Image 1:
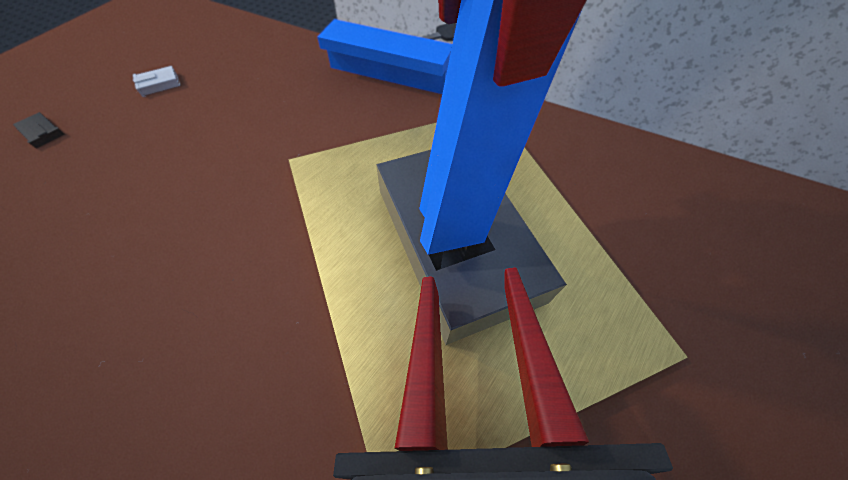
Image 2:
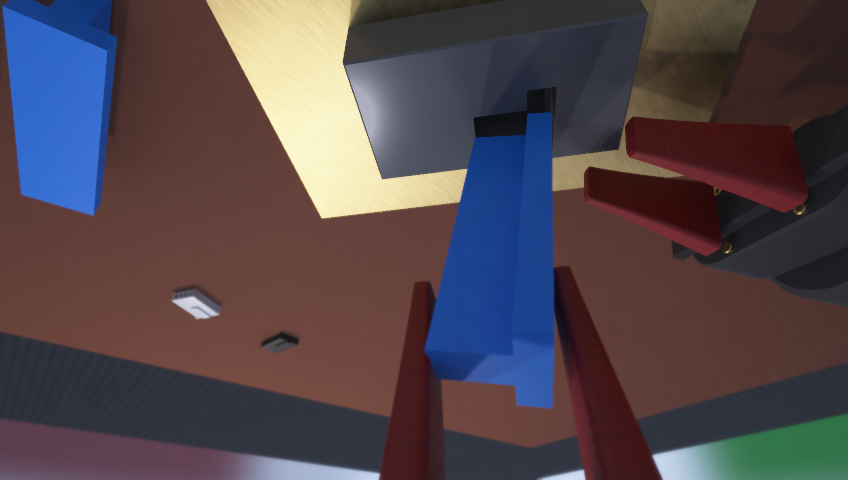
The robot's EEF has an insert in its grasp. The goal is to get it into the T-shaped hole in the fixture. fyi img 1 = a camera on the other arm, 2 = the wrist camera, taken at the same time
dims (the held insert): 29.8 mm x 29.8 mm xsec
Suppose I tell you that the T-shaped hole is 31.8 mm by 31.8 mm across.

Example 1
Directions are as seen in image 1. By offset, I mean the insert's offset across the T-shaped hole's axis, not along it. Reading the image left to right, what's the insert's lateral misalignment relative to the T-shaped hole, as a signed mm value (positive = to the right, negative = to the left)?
-5.4 mm

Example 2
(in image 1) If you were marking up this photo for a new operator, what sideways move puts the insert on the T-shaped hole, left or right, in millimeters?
Right, 5.4 mm

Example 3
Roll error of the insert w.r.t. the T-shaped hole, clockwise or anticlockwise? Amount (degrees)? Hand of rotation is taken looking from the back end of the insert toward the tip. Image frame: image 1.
1° anticlockwise

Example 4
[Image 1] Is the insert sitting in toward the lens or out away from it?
in

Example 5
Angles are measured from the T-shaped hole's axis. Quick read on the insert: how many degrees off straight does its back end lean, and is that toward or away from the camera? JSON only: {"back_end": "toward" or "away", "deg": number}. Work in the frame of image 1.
{"back_end": "away", "deg": 15}
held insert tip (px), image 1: (442, 226)
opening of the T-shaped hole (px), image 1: (452, 234)
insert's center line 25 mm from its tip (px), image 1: (454, 183)
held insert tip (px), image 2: (513, 149)
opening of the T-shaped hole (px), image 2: (514, 126)
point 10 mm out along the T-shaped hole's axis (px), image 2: (517, 142)
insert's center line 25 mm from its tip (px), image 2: (509, 183)
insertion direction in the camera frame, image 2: [-0.01, -0.79, 0.61]
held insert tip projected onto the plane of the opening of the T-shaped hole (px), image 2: (510, 136)
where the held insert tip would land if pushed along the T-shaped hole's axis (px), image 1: (441, 235)
